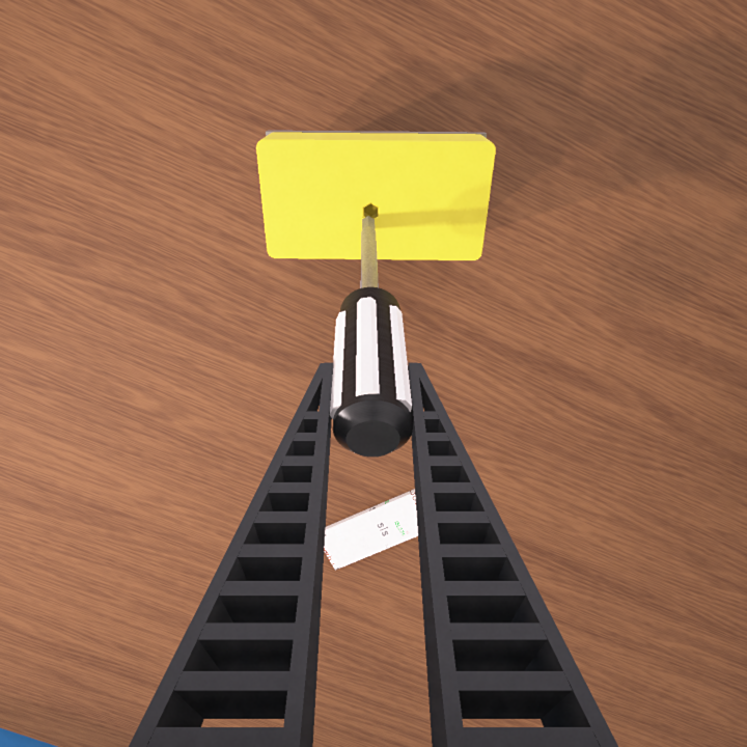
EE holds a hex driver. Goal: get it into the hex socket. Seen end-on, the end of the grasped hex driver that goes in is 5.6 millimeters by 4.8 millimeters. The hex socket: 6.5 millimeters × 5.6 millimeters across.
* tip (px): [368, 222]
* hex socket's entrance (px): [371, 212]
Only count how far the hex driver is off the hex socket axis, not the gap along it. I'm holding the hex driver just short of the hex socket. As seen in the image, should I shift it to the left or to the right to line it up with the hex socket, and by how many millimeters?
To the right, 1.0 mm
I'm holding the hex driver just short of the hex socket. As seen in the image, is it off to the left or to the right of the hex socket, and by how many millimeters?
To the left, 1.0 mm
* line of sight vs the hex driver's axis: 23.3°
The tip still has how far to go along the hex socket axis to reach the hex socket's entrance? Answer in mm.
Can't tell exactly from nearly end-on: probably 0 to 10 mm. A side view would help.
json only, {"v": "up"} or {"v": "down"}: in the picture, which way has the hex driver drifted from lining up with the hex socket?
{"v": "down"}
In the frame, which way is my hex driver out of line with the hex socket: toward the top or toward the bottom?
bottom
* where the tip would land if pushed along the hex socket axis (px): [368, 222]
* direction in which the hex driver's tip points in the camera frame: [-0.01, -0.65, 0.76]
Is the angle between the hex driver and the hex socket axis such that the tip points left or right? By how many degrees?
1.3° left
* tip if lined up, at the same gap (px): [371, 212]
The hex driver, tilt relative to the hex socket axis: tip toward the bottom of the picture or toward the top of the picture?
up
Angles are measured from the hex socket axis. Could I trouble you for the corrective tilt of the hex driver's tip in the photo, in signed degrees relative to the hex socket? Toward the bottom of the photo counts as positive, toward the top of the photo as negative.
+7.8°
